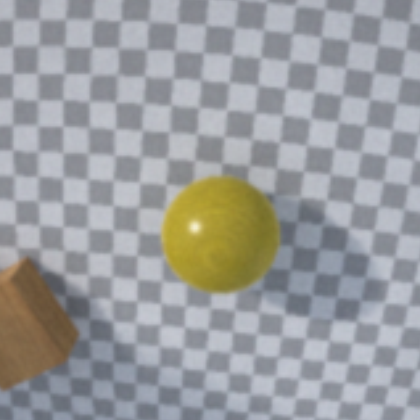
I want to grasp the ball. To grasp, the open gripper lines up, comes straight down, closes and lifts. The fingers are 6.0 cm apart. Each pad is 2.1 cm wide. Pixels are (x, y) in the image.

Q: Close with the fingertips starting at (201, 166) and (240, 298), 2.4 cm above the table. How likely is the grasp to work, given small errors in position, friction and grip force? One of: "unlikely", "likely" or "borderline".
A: likely
